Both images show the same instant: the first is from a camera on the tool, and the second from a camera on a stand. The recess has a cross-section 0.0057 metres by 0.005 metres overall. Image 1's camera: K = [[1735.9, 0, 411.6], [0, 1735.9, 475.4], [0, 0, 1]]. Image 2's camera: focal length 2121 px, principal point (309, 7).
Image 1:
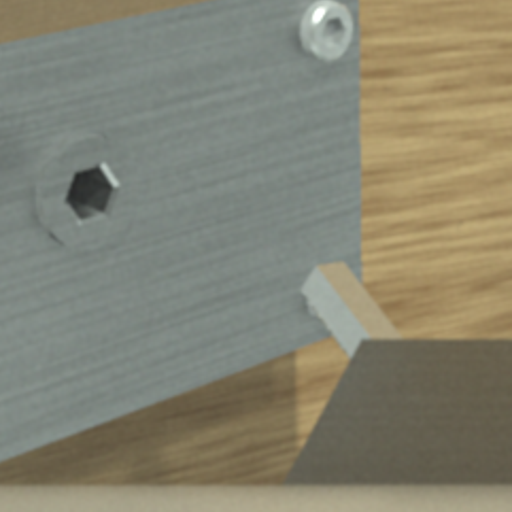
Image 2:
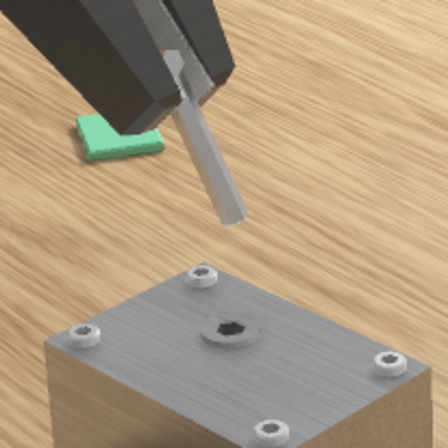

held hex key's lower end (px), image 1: (326, 283)
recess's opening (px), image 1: (92, 194)
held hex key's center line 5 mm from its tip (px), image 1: (347, 311)
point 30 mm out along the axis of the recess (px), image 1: (290, 278)
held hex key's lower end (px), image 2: (235, 220)
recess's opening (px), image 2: (230, 327)
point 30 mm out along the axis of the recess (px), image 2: (222, 186)
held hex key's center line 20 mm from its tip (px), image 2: (192, 125)
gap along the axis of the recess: 27 mm
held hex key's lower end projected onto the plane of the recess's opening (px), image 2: (242, 346)
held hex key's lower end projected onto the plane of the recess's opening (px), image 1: (152, 210)

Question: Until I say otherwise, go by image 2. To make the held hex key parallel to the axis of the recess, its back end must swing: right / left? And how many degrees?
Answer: right, 20°

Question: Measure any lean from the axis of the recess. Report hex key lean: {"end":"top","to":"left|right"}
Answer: {"end":"top","to":"left"}

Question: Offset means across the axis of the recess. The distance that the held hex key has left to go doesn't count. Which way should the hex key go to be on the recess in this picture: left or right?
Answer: left

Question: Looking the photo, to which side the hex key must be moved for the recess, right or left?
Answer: Left

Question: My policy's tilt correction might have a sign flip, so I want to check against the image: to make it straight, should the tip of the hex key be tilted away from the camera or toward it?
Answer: The tip should be tilted away from the camera.

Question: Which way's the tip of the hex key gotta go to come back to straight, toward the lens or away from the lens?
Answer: Away

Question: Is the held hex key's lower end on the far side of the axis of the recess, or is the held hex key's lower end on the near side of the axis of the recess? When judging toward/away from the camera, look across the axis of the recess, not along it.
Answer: near side

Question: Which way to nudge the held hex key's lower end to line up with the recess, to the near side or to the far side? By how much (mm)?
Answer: far side, 8 mm

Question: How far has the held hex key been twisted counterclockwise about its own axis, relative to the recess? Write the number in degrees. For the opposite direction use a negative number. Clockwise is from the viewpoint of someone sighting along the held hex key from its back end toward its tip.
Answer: 0

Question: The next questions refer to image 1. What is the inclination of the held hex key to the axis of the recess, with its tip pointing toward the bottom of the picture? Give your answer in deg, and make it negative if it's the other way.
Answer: -19
